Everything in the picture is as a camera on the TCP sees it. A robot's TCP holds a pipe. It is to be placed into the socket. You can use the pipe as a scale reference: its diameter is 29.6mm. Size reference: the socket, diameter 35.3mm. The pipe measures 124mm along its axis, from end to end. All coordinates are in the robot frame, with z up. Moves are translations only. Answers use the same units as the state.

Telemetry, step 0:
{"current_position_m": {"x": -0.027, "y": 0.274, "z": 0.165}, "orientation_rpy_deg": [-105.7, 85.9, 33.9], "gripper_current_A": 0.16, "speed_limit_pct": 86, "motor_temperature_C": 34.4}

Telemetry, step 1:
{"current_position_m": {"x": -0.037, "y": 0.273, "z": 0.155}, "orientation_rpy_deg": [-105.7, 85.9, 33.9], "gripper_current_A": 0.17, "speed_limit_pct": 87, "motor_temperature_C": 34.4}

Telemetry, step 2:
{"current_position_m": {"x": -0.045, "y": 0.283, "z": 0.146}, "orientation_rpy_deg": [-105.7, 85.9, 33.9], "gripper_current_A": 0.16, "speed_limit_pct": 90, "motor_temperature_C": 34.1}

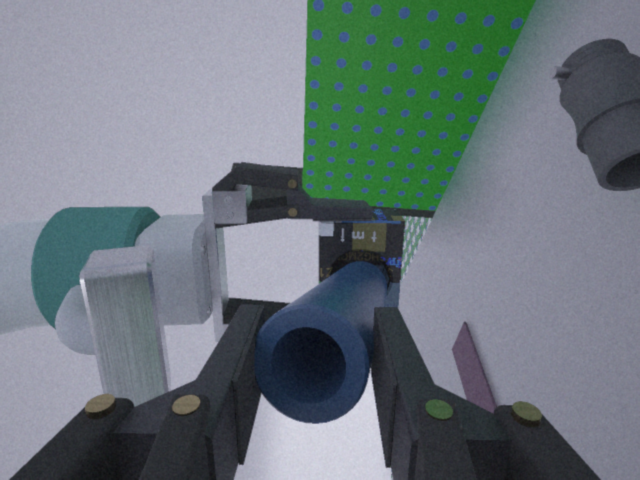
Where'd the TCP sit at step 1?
{"x": -0.037, "y": 0.273, "z": 0.155}
